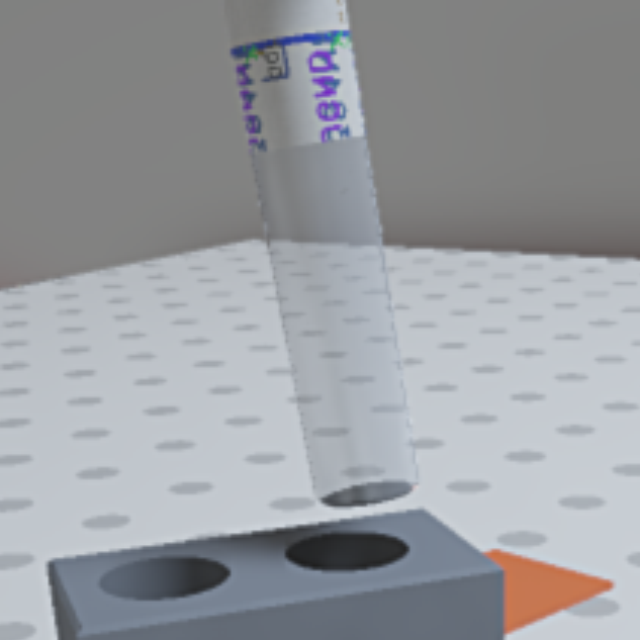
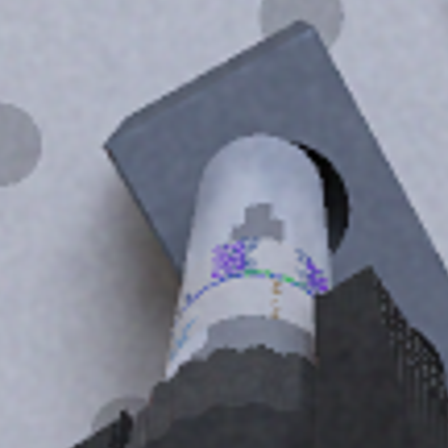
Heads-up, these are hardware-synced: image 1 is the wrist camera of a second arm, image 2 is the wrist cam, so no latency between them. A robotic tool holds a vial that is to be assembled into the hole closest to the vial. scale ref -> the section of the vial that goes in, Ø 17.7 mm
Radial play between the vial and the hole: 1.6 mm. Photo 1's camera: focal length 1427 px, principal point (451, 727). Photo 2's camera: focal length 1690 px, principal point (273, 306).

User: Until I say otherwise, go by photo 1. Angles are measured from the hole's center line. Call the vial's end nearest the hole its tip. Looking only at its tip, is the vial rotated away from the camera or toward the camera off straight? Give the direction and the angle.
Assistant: Toward the camera, 3°

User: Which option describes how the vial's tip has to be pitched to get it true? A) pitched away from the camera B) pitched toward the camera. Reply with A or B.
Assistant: A

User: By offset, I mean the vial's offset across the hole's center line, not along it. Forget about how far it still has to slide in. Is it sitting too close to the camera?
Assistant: No

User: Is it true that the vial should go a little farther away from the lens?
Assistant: No

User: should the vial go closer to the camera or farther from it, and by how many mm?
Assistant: closer to the camera, 2.2 mm

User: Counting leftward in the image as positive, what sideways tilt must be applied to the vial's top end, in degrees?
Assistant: -7°

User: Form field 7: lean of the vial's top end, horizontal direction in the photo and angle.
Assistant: Left, 7°

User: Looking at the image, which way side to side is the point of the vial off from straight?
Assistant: Right

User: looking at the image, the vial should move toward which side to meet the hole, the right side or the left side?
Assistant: the left side

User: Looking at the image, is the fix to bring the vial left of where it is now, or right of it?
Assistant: The fix is to bring it left.

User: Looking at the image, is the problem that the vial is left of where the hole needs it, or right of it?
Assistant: It's right of it.
